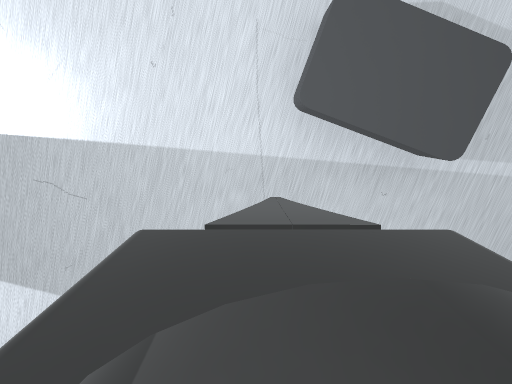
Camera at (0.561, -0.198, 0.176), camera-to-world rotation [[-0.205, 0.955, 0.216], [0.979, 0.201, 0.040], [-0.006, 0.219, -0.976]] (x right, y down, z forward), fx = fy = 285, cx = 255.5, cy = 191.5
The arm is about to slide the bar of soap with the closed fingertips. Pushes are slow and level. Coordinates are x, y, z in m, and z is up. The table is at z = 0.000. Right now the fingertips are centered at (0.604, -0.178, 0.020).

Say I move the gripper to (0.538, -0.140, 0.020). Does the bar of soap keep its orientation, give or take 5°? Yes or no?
Yes
